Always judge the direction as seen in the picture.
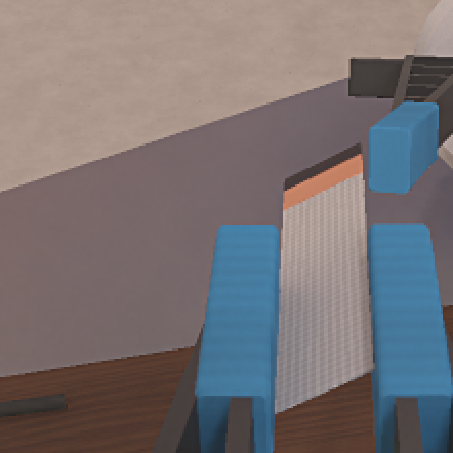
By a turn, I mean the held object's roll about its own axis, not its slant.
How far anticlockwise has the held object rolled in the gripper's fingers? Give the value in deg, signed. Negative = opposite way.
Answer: 30
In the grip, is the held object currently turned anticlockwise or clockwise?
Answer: anticlockwise
